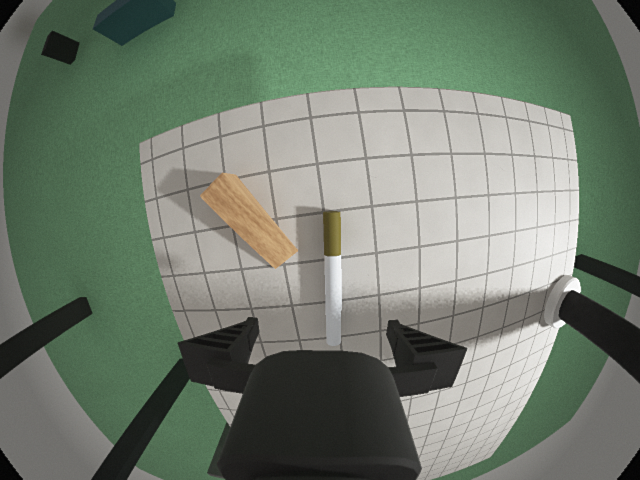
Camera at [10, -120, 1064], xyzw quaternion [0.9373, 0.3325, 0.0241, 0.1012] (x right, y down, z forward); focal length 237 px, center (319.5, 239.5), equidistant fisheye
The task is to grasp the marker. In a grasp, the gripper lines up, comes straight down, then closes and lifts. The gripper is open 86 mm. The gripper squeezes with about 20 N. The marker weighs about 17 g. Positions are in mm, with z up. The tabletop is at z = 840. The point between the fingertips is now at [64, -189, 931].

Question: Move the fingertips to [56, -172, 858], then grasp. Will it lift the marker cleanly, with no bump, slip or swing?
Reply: No

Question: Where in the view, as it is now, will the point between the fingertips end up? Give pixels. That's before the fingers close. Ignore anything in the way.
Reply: [328, 267]

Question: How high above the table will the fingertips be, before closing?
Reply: 18 mm
